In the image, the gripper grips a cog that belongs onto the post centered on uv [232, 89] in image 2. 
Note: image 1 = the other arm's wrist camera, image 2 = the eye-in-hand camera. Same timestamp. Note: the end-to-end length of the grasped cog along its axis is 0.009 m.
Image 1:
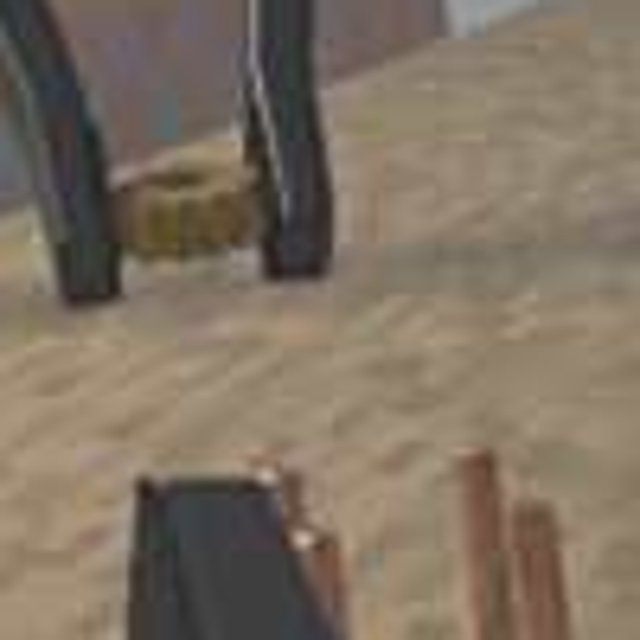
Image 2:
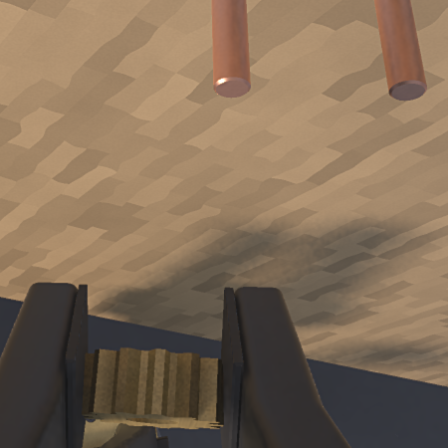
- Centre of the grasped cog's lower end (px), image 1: (193, 239)
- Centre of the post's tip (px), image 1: (314, 531)
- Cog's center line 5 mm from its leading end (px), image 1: (187, 206)
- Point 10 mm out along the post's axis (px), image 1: (306, 464)
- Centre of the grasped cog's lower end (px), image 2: (156, 360)
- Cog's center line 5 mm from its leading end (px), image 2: (153, 395)
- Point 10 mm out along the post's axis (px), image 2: (233, 138)
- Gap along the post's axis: 46 mm
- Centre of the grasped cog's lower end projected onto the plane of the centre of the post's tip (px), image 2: (161, 105)
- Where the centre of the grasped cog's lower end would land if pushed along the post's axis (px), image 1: (234, 554)
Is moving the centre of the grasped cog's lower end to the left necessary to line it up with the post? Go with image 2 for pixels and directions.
No
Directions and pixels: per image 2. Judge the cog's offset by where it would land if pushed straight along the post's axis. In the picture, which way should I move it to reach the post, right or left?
right
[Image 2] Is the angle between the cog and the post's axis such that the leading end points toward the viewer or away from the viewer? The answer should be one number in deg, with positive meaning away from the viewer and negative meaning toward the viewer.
-6
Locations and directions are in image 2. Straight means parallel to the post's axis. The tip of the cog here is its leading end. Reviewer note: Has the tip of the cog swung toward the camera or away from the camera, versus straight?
The tip has swung 6° toward the camera.
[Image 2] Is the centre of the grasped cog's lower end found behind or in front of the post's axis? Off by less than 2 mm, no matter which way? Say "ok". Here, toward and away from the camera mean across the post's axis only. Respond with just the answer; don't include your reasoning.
Behind
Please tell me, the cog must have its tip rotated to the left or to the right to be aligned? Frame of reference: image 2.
To the left.
